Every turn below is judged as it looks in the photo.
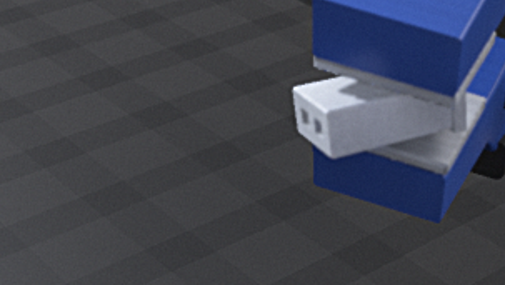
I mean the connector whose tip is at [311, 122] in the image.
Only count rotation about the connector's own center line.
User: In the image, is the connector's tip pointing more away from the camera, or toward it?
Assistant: toward
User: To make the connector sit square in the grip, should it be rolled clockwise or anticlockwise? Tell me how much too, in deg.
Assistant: 15.5° clockwise
